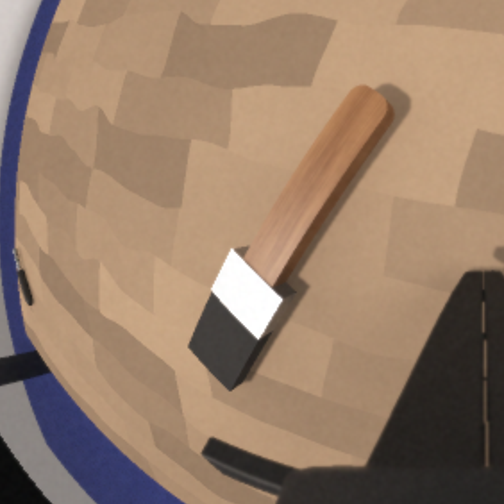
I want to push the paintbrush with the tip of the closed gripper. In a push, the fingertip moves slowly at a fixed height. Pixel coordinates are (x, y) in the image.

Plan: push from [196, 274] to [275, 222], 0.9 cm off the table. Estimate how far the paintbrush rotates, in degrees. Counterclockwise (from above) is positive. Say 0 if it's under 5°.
0
